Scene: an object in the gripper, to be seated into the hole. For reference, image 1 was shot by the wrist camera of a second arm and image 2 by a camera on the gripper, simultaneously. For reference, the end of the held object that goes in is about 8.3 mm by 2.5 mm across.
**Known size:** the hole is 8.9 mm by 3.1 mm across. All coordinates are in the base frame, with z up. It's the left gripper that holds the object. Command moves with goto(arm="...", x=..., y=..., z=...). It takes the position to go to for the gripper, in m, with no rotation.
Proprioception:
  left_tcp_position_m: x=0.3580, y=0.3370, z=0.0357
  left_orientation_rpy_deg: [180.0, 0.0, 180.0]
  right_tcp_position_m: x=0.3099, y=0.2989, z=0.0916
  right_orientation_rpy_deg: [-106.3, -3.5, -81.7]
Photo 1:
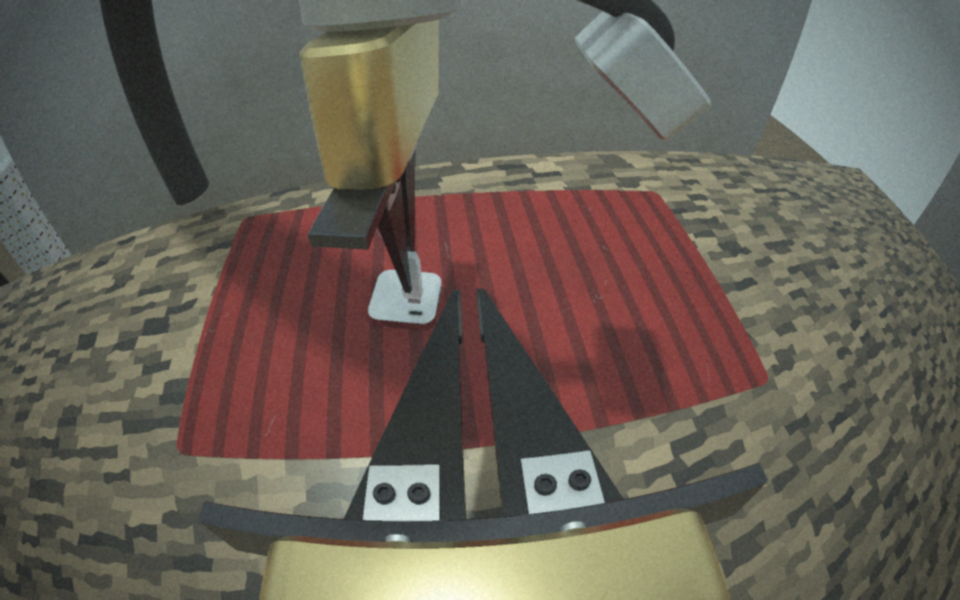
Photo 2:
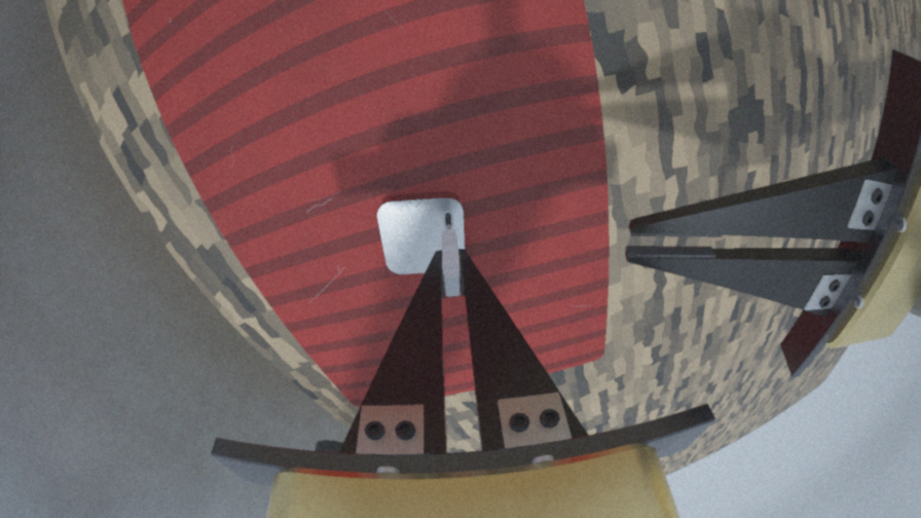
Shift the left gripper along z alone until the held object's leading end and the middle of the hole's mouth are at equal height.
goto(arm="left", x=0.3580, y=0.3370, z=0.0243)
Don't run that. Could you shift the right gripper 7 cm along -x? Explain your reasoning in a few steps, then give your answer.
Now at x=0.3099, y=0.2989, z=0.0916
Move by x=-0.0700, y=0.0000, z=0.0000
x: 0.3099 - 0.0700 = 0.2399
y: 0.2989 + 0.0000 = 0.2989
z: 0.0916 + 0.0000 = 0.0916
So: goto(arm="right", x=0.2399, y=0.2989, z=0.0916)
